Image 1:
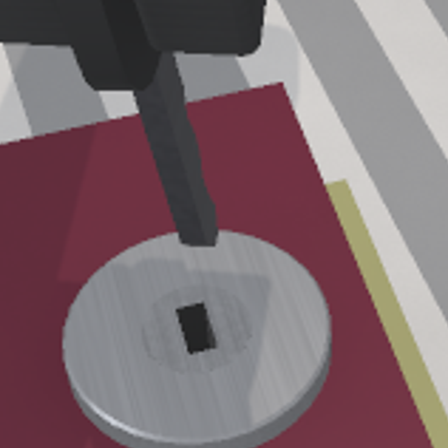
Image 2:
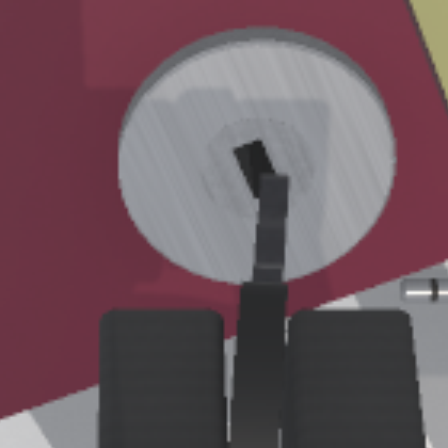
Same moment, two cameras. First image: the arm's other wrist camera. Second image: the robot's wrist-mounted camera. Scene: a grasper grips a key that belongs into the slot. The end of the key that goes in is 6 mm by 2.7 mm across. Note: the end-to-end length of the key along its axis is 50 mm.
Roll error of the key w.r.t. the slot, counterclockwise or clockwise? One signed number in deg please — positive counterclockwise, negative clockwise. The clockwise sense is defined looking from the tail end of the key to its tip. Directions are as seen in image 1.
-23
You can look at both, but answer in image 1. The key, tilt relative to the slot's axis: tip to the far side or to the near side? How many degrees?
0°
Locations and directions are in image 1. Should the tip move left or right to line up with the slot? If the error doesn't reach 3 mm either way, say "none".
none
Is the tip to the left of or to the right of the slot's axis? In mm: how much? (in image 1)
Right, 2.0 mm
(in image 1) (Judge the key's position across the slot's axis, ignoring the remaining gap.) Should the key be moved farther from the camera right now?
No
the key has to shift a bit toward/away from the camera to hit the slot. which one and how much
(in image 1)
toward, 3.6 mm
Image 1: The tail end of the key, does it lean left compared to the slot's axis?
Yes
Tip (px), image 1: (204, 239)
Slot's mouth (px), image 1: (196, 328)
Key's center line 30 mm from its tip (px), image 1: (140, 27)
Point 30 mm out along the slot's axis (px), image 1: (169, 131)
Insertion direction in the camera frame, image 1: [0.04, 0.65, 0.76]
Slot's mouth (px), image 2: (257, 169)
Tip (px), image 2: (275, 182)
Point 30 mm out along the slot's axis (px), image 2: (277, 327)
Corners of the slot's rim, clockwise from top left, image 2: (231, 149), (260, 138), (283, 188), (254, 199)
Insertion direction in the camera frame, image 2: [-0.02, -0.52, 0.85]
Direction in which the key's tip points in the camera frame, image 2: [0.08, -0.55, 0.83]
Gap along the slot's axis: 10.1 mm
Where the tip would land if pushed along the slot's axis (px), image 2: (268, 135)
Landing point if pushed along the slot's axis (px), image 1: (211, 300)
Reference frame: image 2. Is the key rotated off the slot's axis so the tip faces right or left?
Right
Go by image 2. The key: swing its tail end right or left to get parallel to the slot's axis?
Right
